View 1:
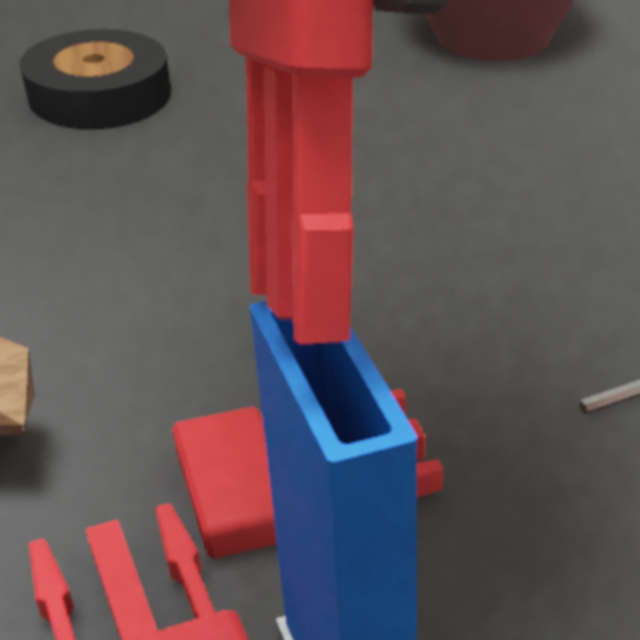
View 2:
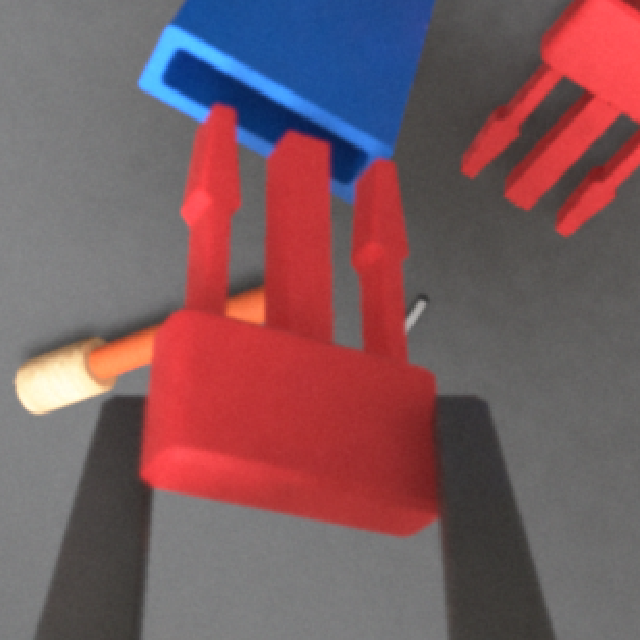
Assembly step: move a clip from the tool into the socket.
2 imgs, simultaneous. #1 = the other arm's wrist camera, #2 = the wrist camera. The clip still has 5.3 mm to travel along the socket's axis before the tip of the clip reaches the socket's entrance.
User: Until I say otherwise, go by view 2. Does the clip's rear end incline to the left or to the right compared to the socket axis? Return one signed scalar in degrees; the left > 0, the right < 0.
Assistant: -17
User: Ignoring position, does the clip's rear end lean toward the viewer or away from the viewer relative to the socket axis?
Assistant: away
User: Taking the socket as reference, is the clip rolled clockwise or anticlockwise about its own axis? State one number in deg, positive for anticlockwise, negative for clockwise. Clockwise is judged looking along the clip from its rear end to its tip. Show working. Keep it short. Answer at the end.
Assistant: Across its tip, its midline runs from (205, 118) to (384, 176)
Matched to the socket, that would run from (203, 120) to (386, 174)
So it's rolled about 2° clockwise
Answer: -2
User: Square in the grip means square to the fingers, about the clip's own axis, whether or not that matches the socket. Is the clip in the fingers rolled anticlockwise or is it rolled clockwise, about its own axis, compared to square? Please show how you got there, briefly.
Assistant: Across its tip, its midline runs from (205, 118) to (384, 176)
Square in the fingers, that would run from (196, 148) to (398, 148)
So it's rolled about 27° clockwise
Answer: clockwise
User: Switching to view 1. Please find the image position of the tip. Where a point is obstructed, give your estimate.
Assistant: (296, 313)
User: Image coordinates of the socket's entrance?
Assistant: (328, 367)
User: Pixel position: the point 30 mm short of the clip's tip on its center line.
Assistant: (295, 60)
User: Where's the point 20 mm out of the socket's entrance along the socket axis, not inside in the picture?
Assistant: (319, 229)
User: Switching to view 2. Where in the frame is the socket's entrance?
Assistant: (264, 117)
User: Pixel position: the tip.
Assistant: (297, 148)
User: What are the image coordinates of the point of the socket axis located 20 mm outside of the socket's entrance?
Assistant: (224, 206)
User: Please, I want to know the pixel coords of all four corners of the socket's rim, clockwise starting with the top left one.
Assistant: (177, 44), (372, 153), (348, 188), (157, 82)
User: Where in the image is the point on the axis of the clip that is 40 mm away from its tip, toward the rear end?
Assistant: (298, 438)
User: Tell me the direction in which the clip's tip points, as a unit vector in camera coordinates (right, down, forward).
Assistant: [0.00, -0.79, 0.62]
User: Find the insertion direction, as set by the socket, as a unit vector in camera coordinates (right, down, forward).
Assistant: [0.22, -0.56, 0.80]
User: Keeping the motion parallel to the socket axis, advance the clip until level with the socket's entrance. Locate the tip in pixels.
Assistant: (306, 126)
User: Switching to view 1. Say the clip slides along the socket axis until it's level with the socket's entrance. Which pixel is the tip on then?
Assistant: (299, 347)
